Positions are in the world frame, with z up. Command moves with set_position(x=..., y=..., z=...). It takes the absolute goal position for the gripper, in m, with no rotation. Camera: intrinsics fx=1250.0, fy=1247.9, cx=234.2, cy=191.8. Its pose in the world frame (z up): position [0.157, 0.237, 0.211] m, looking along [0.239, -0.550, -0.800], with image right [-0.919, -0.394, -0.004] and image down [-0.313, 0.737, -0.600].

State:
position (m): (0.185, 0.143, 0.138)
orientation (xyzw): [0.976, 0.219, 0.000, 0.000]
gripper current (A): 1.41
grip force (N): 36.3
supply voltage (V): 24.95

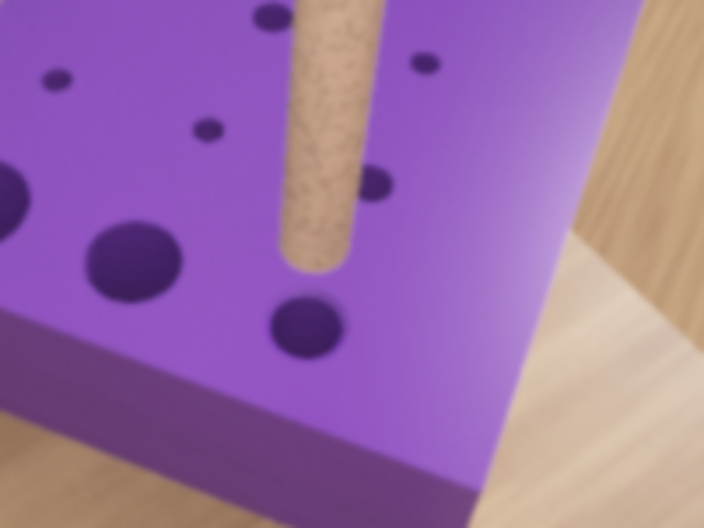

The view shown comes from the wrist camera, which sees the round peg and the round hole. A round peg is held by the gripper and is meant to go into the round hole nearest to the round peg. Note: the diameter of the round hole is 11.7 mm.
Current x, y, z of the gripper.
(0.185, 0.143, 0.138)
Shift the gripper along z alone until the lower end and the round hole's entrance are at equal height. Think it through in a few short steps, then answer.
Now at (0.185, 0.143, 0.138)
Move by (0.000, 0.000, -0.028)
x: 0.185 + 0.000 = 0.185
y: 0.143 + 0.000 = 0.143
z: 0.138 - 0.028 = 0.110
Final answer: set_position(x=0.185, y=0.143, z=0.110)
